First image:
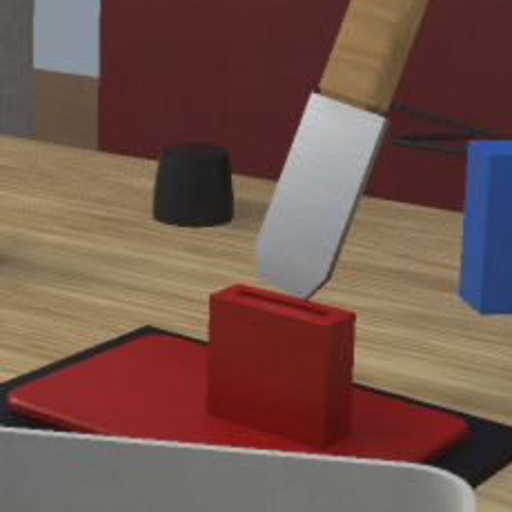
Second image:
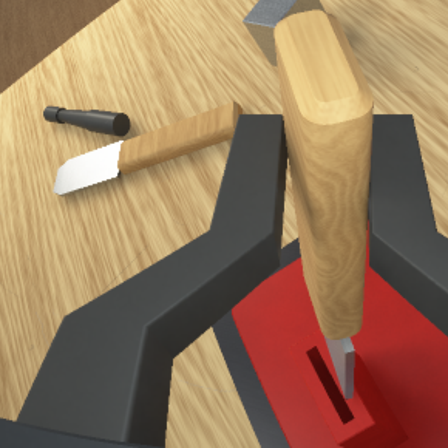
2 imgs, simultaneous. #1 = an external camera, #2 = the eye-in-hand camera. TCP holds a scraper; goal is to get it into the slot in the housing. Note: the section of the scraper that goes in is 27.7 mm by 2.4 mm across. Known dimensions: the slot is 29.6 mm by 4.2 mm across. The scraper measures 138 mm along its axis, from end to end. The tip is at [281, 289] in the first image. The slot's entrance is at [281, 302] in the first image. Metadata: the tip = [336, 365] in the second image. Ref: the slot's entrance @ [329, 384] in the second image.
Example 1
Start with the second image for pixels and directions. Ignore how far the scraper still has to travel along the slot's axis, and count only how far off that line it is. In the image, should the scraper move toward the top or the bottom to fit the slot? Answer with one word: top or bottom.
bottom
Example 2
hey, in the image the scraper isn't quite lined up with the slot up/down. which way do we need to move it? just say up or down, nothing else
down
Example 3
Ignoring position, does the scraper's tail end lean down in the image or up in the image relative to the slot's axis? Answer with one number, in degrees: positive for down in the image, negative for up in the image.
-0.9
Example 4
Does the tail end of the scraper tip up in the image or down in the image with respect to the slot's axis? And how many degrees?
0.9° up
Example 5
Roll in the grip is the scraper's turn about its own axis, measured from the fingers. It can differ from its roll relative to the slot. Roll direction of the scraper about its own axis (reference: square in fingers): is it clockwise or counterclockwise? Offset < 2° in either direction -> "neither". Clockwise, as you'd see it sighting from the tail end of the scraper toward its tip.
counterclockwise
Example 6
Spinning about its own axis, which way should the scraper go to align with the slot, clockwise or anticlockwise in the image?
It should go anticlockwise.
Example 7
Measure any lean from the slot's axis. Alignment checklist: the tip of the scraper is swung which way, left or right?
left
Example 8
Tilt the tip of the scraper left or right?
Right
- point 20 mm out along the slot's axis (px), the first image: [284, 232]
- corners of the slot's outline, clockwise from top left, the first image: [233, 293], [242, 290], [331, 312], [323, 316]
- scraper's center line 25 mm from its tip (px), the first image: [312, 205]
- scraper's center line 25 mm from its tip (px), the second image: [334, 341]
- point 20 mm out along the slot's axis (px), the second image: [302, 368]
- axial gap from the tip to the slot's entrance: 0.0018 m
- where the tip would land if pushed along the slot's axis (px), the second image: [338, 367]
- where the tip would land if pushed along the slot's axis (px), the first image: [281, 295]
